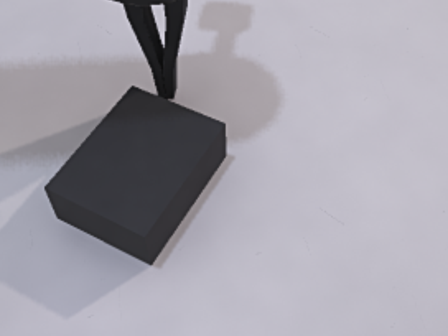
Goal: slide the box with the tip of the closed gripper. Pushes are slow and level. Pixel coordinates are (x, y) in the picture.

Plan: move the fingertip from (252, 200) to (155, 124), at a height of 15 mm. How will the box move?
It slides, and turns counterclockwise by about 45° (seen from above).
